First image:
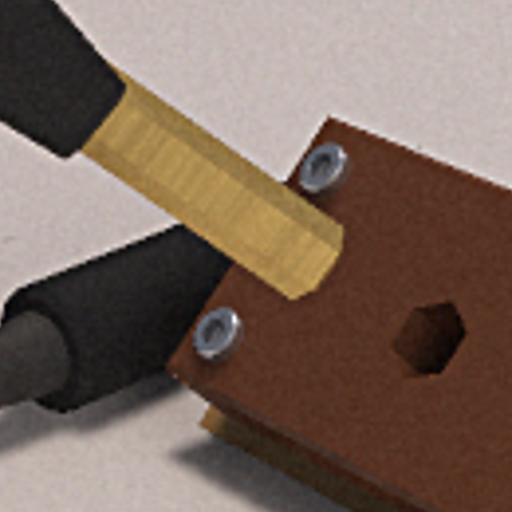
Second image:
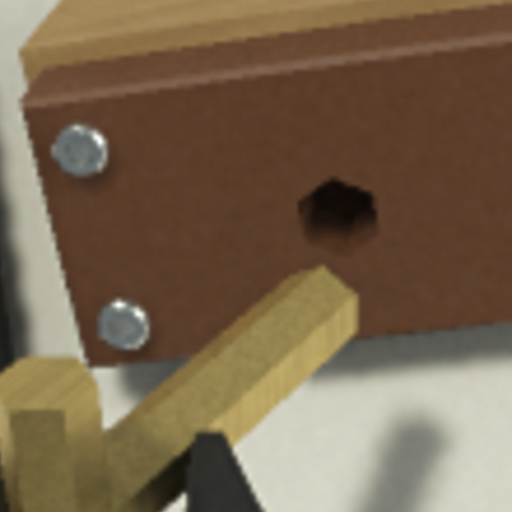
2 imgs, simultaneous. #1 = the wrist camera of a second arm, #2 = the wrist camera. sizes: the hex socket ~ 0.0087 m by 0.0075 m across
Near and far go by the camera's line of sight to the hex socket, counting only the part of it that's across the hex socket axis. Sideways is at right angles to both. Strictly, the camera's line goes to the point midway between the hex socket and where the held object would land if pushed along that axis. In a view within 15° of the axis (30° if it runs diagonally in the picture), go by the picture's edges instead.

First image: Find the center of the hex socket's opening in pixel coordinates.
[427, 340]
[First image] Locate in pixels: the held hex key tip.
[321, 266]
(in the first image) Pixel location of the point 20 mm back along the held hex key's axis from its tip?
[141, 139]
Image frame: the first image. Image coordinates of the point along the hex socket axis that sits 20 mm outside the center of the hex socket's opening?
[303, 237]
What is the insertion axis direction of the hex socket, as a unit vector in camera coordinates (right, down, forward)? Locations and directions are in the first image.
[0.61, 0.44, 0.66]
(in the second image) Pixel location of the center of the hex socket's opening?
[338, 218]
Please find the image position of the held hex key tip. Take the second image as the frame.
[325, 301]
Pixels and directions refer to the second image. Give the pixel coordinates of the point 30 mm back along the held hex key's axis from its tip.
[128, 477]
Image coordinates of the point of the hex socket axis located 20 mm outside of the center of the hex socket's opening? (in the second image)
[319, 310]
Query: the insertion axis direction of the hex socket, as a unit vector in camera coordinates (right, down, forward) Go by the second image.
[0.08, -0.41, 0.91]
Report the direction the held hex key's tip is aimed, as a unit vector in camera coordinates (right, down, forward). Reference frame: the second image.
[0.50, -0.42, 0.76]
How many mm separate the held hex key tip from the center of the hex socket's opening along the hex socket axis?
16.3 mm
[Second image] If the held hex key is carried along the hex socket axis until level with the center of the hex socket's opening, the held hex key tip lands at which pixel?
[340, 227]
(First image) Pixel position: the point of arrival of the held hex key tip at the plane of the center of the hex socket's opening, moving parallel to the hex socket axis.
[422, 349]
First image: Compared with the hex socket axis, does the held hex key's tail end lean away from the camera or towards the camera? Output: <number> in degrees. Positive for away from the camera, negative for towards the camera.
25
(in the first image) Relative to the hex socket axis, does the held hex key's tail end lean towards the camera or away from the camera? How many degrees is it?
away, 25 degrees
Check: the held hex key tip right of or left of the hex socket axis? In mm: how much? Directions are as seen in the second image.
right, 0.4 mm
